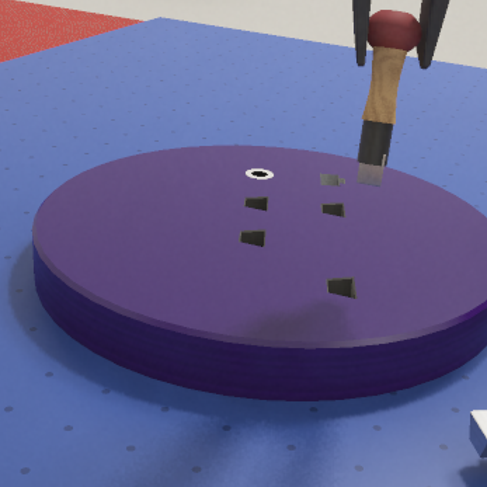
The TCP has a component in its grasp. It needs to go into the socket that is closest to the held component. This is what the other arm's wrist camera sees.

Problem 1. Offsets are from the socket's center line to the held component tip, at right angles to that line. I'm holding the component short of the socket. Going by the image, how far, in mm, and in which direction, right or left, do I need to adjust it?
3.8 mm, left

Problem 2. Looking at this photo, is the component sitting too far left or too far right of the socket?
It's sitting too far right.

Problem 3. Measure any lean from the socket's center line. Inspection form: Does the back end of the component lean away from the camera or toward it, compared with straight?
The back end leans 15° away from the camera.

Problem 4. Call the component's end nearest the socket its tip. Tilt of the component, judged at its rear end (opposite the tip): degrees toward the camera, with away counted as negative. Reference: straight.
-15°
